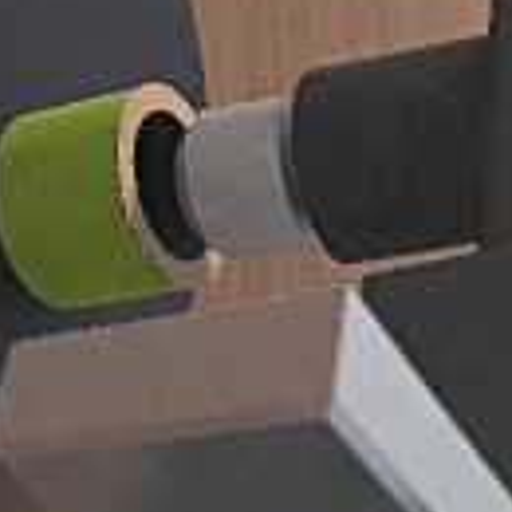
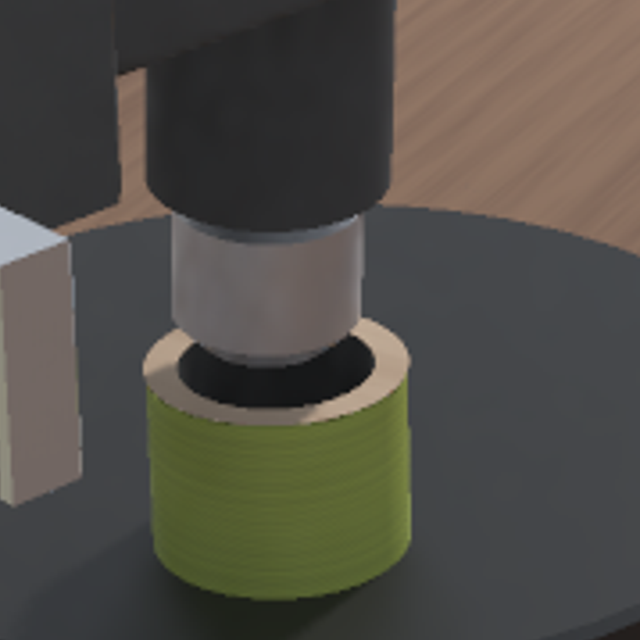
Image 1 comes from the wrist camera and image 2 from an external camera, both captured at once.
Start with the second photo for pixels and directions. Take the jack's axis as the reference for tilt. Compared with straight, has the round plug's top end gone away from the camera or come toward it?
Toward
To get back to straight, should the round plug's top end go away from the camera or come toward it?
Away
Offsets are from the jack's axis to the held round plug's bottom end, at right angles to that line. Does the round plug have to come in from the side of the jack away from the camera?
No
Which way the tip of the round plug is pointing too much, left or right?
It points too much to the left.
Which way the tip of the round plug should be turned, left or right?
It should be turned to the right.
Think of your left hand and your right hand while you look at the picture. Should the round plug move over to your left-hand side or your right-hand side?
It should move over to the right-hand side.
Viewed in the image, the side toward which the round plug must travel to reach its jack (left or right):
Right
